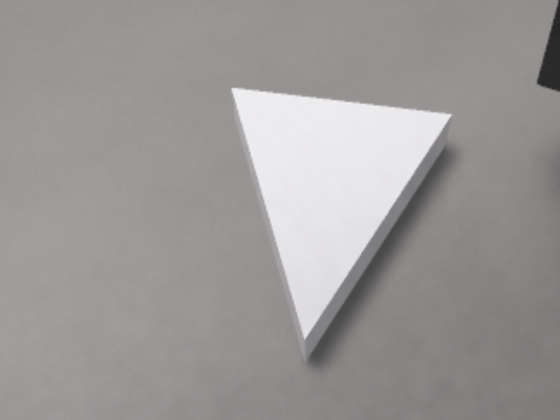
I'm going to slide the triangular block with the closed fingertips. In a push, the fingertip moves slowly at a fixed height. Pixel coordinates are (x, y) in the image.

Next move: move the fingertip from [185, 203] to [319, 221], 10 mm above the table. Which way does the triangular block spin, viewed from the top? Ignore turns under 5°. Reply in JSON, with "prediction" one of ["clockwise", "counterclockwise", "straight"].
{"prediction": "counterclockwise"}
